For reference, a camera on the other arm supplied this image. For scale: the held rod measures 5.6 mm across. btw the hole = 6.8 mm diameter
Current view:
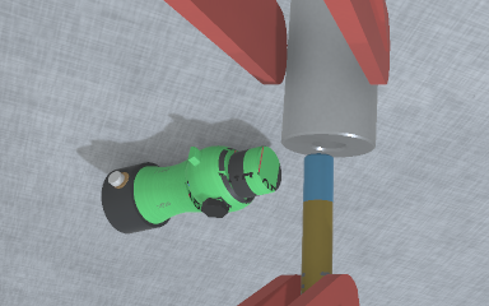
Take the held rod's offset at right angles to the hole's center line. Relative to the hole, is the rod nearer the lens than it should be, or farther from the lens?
Nearer
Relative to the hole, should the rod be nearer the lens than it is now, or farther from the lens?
Farther
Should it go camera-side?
No.
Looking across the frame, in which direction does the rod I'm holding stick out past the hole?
To the left.
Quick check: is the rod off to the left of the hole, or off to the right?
It's off to the left.
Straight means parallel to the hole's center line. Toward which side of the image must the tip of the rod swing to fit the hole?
Right
